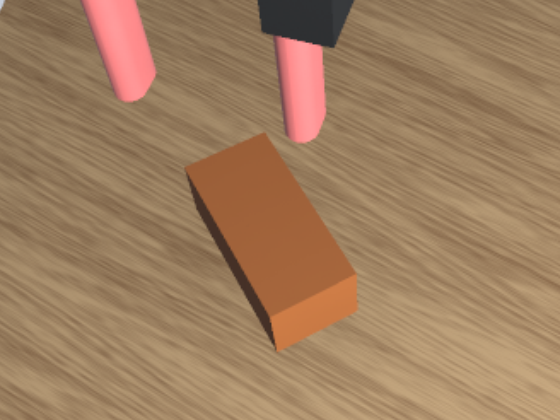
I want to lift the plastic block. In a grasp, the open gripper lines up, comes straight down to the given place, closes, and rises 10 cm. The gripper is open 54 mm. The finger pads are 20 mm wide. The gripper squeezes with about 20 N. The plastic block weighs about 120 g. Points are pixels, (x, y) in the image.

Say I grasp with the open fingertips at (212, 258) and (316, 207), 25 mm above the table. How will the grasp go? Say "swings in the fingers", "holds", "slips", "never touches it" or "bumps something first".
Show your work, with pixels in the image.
Way in: clear.
The fingers overlap it by 12 mm from their tips.
Width at the pads: 41 mm
Once gripped, the pads press on it head-on.
Weight: about 120 g
Center of mass: (270, 239), 1 mm horizontally from the middle of where it's gripped
The pads can hold that.
Answer: holds
